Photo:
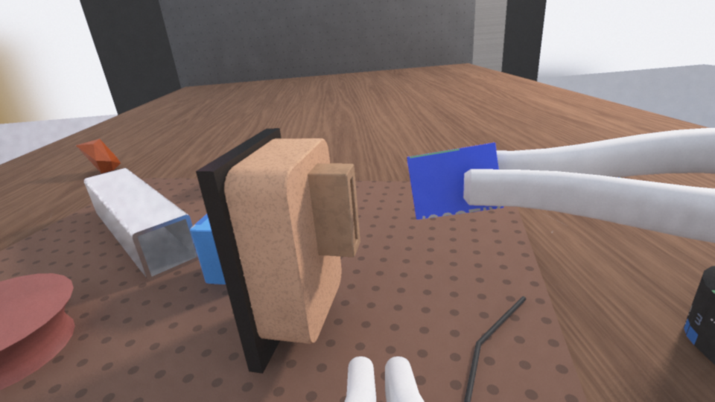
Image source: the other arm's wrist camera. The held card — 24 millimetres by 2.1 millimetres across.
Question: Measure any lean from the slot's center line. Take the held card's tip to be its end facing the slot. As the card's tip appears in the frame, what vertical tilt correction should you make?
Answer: Tip tilted up
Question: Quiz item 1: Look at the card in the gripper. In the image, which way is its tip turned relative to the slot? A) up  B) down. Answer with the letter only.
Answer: B
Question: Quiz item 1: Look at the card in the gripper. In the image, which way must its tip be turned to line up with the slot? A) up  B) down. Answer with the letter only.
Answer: A
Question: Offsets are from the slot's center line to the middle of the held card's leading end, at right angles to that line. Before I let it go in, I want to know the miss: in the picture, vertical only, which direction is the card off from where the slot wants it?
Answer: Up
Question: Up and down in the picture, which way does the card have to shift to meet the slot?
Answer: Down
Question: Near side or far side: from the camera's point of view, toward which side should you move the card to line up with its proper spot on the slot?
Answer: Near side
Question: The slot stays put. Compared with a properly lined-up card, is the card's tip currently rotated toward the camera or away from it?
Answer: The tip is rotated 3° toward the camera.
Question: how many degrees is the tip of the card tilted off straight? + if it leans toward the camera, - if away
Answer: +3°
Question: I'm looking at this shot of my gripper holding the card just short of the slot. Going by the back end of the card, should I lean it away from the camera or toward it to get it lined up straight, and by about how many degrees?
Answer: Toward the camera, 3°
